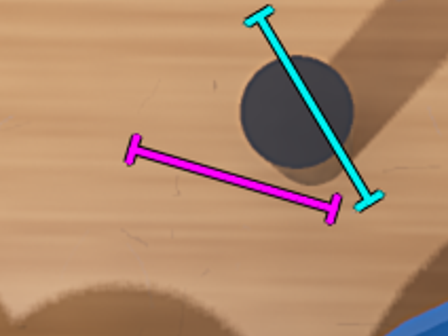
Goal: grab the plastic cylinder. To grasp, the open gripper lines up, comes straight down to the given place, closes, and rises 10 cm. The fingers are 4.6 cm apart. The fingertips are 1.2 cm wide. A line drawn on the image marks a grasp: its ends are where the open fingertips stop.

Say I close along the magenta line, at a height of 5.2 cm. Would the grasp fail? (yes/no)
yes
